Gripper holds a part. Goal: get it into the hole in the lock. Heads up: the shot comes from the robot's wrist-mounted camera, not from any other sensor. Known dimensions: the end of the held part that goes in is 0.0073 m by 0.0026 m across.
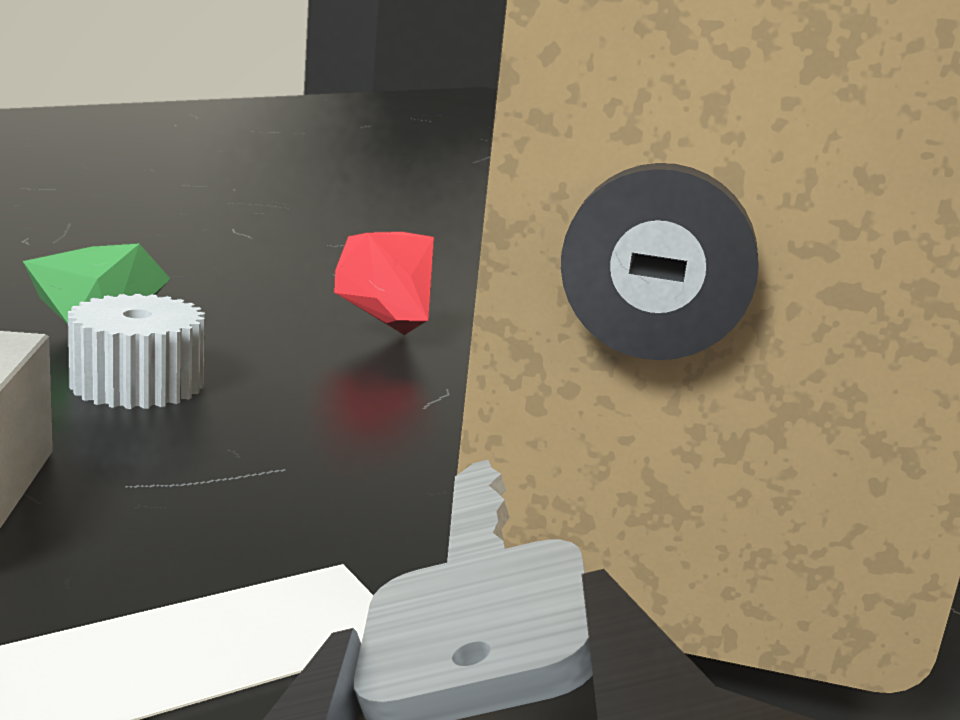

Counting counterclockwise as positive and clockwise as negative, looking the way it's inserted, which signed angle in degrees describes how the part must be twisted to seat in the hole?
-21°

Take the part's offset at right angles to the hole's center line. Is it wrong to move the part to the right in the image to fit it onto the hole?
No

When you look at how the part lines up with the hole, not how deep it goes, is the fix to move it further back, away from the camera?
No

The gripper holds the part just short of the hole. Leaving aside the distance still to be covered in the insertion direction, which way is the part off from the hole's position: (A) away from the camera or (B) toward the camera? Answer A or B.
A

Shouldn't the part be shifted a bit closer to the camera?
Yes

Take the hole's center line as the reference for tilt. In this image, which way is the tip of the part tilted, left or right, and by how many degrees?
Left, 10 degrees
